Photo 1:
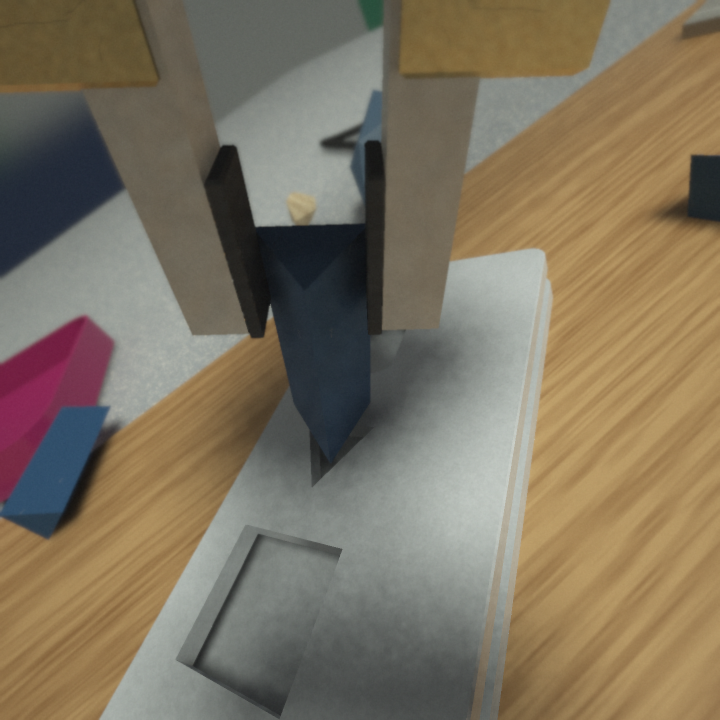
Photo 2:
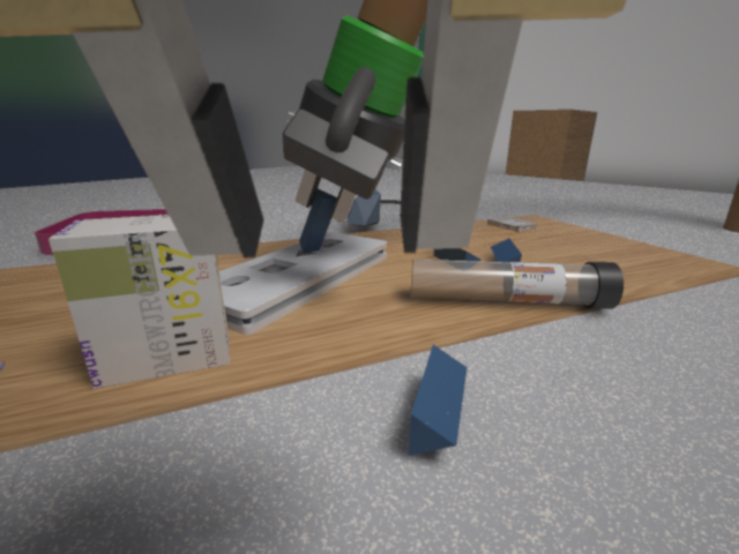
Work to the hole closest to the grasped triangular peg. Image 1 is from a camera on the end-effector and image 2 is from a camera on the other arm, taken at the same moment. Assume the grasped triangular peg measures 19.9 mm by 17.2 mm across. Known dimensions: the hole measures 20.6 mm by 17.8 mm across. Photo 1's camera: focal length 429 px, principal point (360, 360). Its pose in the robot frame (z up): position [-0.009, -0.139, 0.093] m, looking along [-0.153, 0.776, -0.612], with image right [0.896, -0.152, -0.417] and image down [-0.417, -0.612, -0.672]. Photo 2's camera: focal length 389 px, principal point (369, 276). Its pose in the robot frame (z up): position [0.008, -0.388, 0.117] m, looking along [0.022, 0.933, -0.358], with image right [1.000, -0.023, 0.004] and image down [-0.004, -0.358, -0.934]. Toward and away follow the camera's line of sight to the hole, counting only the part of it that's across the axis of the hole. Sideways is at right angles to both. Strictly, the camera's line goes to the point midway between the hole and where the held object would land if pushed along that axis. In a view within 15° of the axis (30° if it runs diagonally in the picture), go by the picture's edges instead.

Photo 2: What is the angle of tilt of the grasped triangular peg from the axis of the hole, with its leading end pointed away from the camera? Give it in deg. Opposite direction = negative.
14
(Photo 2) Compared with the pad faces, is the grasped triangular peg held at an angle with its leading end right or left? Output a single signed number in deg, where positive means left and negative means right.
0
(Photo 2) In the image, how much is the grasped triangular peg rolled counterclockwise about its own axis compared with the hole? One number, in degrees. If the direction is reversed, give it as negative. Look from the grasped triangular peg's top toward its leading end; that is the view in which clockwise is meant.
22
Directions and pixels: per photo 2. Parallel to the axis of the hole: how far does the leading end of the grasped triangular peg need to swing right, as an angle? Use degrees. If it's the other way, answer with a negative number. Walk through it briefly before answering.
Leading end at (307, 248)
50 mm back along its center line: (325, 197)
If it were straight, that would be at (303, 189)
The difference has a component of 21.2 px right
At about 1.24 px/mm, that's 21.2 / 1.24 = 17.1 mm
Its top leans asin(17.1 / 50) = 20° that way, so its leading end points left
Answer: 20
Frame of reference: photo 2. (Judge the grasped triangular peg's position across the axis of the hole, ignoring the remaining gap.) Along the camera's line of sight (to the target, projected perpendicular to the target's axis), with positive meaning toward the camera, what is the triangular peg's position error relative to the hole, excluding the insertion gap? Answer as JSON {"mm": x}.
{"mm": -3.3}
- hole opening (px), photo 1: (331, 444)
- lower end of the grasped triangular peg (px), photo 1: (331, 422)
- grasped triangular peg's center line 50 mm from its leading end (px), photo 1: (310, 254)
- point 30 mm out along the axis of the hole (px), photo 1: (264, 364)
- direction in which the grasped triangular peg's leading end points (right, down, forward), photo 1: [0.02, 0.65, 0.76]
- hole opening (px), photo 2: (304, 253)
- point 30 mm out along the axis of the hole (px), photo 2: (302, 218)
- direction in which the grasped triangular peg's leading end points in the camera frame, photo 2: [-0.38, 0.79, 0.49]
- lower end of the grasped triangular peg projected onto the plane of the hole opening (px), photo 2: (307, 252)
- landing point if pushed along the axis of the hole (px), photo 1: (337, 429)
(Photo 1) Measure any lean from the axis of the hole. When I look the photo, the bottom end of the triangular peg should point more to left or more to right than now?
right
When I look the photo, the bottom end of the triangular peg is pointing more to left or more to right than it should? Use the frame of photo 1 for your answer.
left
